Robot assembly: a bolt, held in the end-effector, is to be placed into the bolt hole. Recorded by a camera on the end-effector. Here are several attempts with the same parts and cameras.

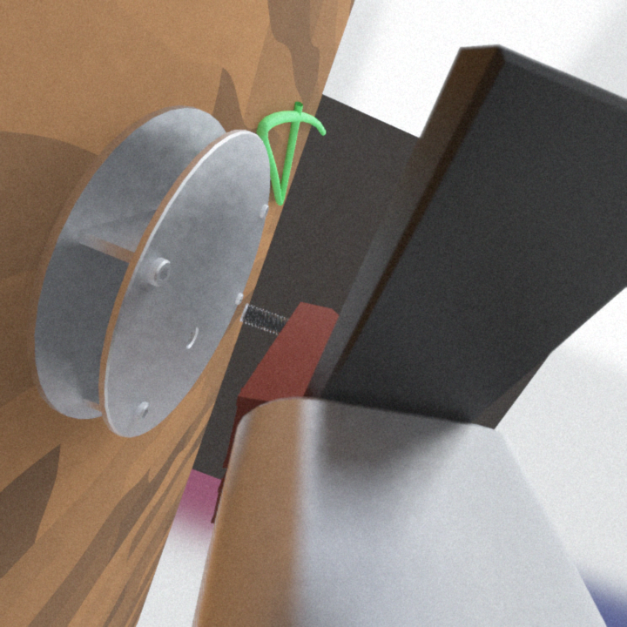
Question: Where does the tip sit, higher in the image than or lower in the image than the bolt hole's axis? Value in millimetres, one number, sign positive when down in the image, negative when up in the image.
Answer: -13.9
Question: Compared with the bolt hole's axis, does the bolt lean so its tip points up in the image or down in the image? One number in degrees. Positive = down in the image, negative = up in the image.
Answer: +3
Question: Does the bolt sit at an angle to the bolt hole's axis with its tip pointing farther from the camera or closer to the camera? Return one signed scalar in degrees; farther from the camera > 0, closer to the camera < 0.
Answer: -13
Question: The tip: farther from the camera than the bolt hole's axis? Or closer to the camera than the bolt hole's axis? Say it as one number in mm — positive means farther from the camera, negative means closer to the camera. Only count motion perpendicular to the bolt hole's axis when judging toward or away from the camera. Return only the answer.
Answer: -29.9

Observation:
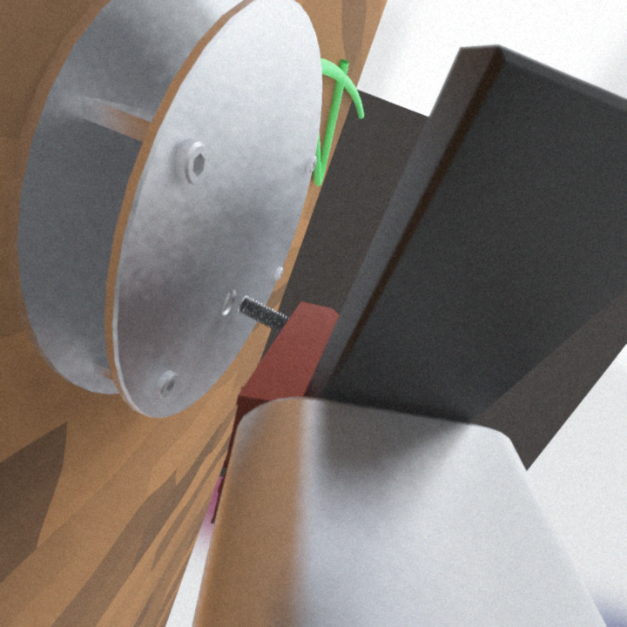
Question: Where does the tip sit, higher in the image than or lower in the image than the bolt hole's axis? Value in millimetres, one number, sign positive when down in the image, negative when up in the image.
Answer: -1.3
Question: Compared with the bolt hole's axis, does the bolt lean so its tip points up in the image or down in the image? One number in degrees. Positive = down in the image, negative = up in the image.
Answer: -5
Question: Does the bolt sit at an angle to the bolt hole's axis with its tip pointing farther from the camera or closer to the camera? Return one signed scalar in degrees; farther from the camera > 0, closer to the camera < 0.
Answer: -1
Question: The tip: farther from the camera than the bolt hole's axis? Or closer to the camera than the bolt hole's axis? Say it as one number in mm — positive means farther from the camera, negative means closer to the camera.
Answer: +1.4

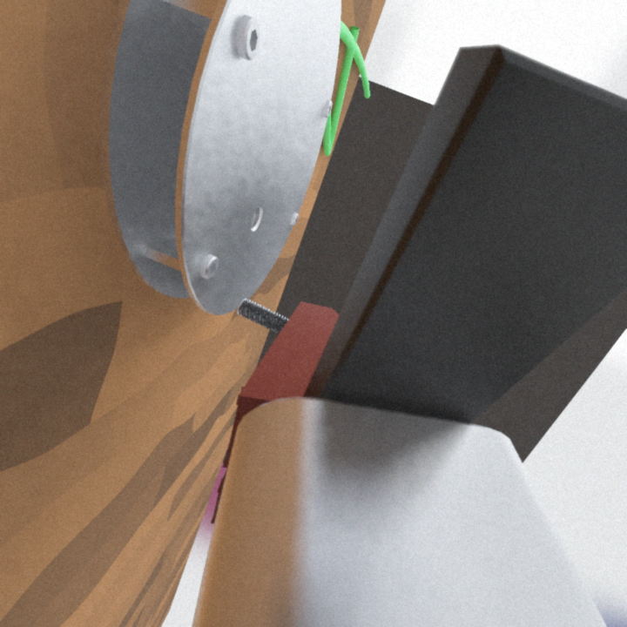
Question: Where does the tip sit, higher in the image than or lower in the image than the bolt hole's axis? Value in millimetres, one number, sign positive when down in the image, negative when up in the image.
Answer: +28.1
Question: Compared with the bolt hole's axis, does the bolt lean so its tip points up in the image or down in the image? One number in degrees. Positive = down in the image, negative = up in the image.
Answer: -3
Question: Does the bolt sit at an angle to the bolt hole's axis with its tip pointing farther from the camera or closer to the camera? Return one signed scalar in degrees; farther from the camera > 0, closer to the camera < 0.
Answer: +1
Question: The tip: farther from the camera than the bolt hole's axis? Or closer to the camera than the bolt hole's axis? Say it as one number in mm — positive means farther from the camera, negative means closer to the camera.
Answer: -10.5

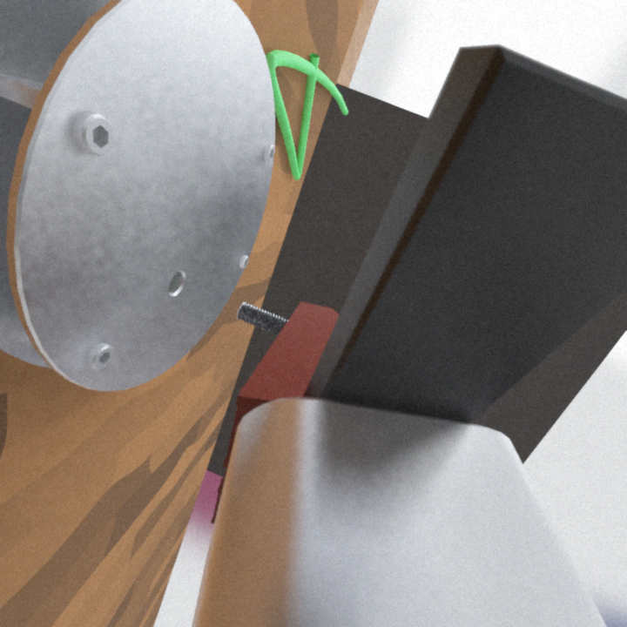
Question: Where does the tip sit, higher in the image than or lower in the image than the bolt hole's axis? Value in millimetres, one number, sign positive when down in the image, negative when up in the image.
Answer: 0.0
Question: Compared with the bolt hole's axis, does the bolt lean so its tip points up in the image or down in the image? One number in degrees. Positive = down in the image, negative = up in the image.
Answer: 0
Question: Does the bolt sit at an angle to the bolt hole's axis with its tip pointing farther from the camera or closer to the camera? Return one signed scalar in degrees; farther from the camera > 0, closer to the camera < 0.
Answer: 0
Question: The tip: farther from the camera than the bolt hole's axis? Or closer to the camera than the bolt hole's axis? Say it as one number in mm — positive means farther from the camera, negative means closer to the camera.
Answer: 0.0

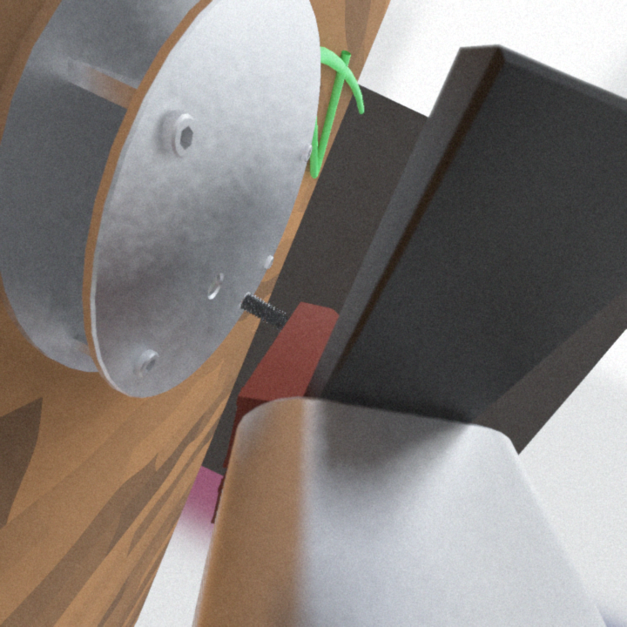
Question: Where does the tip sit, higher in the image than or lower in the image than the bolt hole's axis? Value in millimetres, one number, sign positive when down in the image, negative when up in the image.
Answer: 0.0
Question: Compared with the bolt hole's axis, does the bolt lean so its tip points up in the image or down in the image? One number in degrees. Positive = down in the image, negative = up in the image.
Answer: -5
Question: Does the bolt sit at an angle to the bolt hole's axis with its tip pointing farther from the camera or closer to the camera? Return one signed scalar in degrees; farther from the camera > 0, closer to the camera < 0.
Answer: -4
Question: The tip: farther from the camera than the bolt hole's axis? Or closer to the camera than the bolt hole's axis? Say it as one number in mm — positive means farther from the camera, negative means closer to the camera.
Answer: 0.0

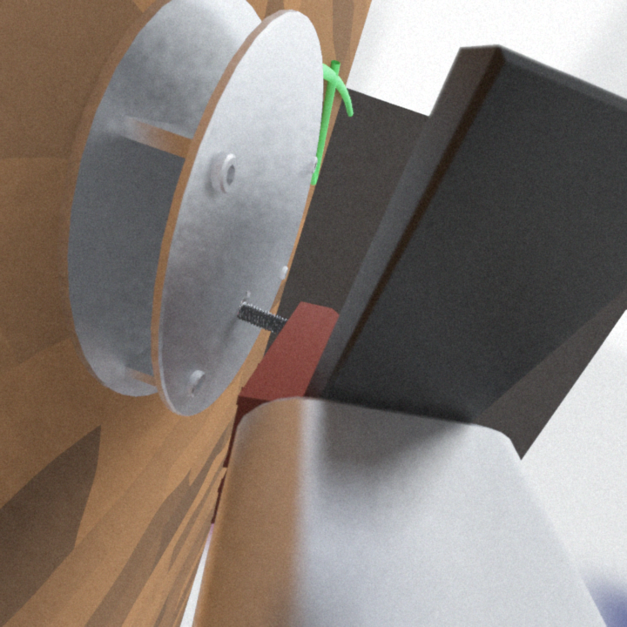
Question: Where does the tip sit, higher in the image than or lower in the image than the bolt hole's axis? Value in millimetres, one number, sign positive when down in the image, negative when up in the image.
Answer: +2.5
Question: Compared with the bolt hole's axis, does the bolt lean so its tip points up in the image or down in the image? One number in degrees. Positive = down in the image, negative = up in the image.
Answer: -3
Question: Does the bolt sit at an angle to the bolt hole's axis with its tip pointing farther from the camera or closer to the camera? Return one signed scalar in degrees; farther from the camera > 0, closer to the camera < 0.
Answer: -1
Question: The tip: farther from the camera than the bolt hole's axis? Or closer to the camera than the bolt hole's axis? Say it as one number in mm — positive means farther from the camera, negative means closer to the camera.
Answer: -2.6

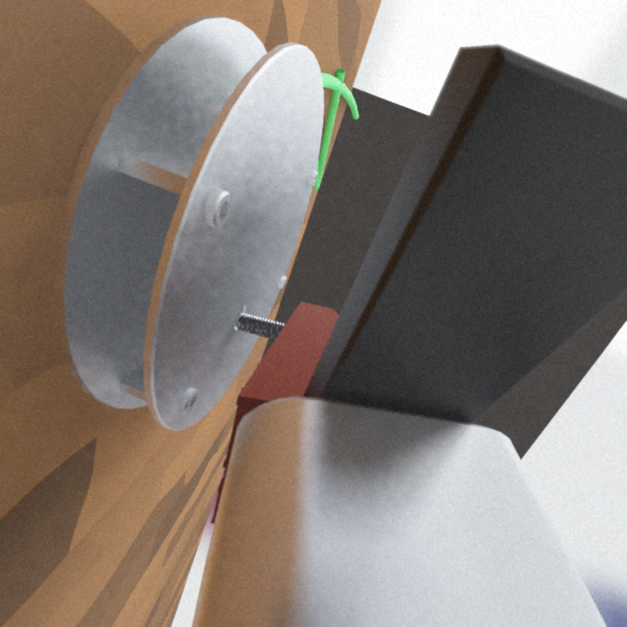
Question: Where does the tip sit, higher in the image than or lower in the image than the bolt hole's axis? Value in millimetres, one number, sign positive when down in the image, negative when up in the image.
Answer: +1.2
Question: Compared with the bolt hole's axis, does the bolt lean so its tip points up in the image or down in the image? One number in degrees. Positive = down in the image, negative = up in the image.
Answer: +6
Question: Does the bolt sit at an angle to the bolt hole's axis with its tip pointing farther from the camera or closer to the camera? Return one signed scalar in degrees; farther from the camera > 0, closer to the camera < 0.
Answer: +6
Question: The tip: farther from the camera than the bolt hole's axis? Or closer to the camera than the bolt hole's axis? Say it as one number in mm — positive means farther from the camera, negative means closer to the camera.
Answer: -1.2

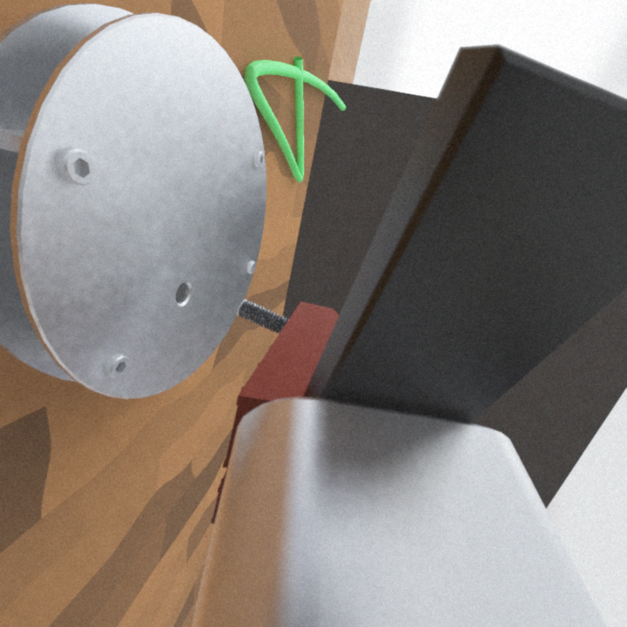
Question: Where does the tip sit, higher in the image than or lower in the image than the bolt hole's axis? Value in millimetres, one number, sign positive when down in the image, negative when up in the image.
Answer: -1.2
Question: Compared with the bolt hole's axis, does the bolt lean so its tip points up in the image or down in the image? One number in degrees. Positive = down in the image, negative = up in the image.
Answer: -9
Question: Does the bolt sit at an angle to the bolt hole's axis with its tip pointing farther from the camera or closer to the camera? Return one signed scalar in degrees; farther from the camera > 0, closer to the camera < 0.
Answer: -8
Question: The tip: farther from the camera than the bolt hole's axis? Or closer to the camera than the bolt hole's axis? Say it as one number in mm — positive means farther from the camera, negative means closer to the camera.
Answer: -5.4
